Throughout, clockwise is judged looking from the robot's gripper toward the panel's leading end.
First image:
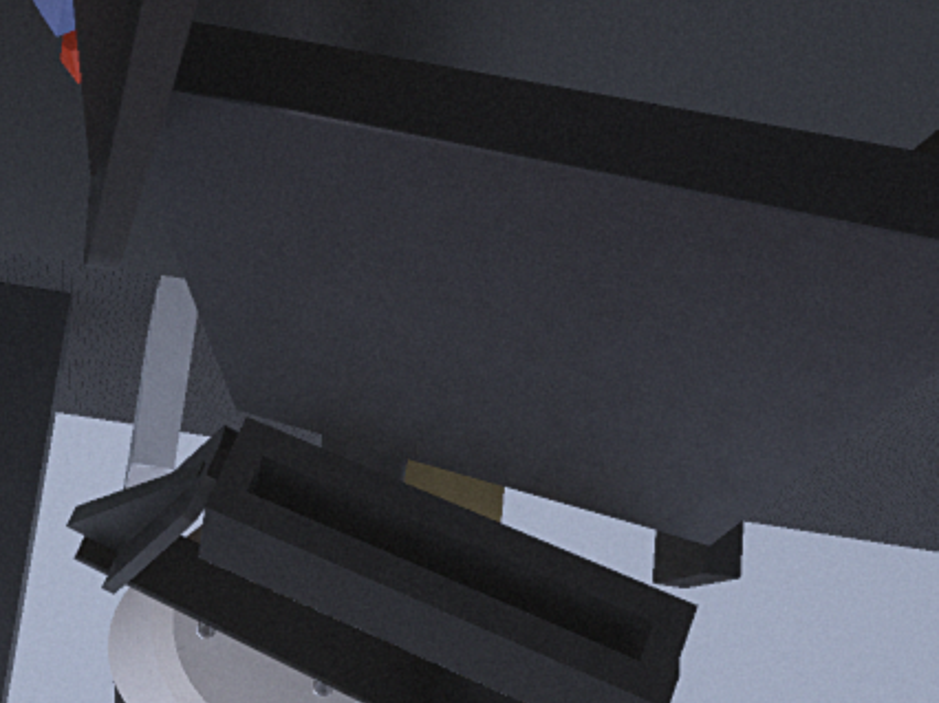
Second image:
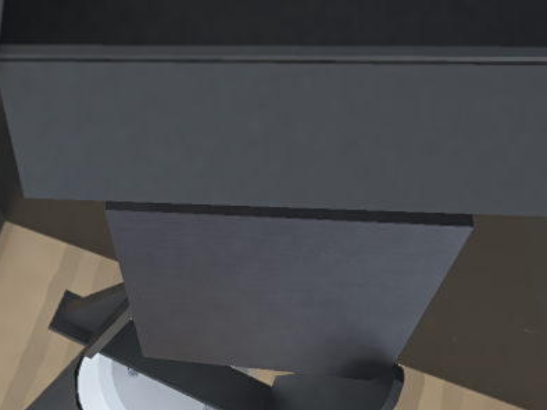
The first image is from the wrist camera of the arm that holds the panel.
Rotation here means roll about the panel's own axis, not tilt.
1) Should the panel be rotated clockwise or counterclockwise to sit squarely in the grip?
Counterclockwise

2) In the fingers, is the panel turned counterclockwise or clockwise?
Clockwise
